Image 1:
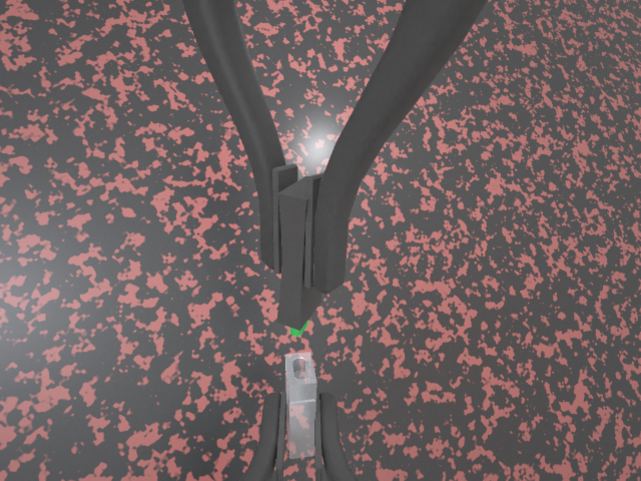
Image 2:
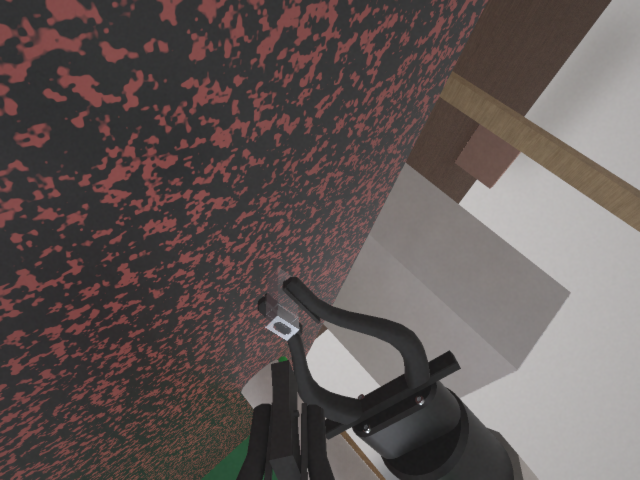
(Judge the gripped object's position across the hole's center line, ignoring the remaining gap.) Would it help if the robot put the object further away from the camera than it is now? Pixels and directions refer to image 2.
No

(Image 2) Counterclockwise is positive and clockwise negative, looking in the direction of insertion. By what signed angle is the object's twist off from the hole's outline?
-34°

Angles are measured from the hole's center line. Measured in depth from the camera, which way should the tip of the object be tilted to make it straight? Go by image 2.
Toward the camera

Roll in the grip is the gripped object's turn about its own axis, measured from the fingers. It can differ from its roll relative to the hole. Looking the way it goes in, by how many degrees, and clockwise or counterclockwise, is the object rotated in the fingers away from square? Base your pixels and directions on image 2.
It's rotated 15° counterclockwise away from square.

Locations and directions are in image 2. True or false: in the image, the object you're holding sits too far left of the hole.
False
